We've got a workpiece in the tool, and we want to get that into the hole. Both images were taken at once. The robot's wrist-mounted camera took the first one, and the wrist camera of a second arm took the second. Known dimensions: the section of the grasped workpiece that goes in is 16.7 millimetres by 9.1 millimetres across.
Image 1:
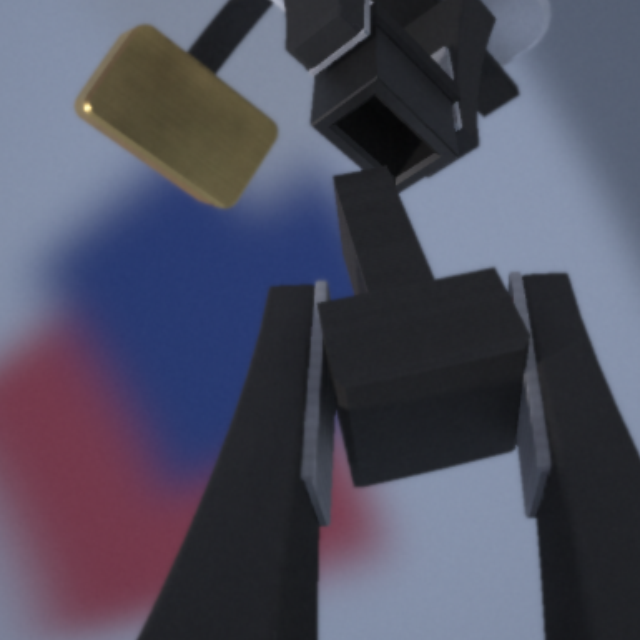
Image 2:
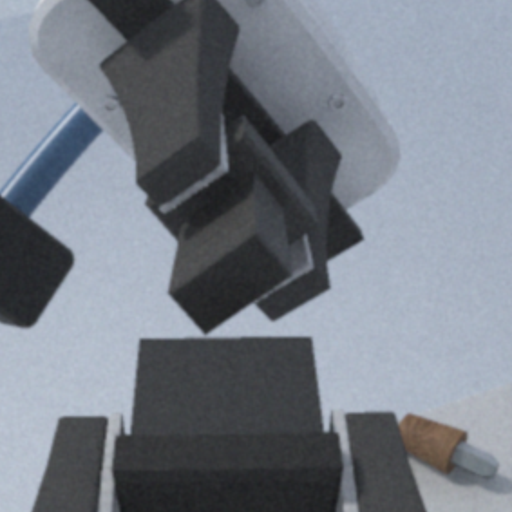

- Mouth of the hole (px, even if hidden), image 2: (226, 376)
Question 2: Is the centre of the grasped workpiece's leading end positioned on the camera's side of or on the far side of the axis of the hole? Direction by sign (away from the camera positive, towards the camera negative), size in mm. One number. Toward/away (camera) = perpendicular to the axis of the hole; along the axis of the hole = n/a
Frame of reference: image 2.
-6.0
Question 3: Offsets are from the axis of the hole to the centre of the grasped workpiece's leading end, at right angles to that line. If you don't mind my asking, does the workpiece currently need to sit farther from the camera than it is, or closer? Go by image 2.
farther
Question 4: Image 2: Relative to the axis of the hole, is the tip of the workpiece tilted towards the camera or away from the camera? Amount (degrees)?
Towards, 14°
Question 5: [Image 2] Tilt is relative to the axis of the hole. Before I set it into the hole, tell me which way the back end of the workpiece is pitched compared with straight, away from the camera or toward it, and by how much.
Away from the camera by 14°
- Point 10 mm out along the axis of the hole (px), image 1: (387, 178)
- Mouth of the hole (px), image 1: (386, 141)
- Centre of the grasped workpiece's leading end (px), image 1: (363, 210)
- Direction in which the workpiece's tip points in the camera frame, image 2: [-0.03, 0.54, -0.84]
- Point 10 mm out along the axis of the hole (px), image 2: (225, 329)
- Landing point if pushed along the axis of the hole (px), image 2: (231, 345)
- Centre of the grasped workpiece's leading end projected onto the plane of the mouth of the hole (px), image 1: (363, 160)
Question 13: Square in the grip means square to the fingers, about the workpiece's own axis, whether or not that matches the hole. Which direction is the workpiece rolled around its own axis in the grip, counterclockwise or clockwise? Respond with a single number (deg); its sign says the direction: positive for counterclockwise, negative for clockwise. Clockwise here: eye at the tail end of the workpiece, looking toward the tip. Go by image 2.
0
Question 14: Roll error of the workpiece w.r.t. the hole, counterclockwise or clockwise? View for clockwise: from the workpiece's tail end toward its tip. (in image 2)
Clockwise
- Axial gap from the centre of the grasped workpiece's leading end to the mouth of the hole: 13.1 mm
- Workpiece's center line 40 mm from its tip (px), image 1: (424, 385)
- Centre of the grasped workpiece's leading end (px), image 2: (229, 285)
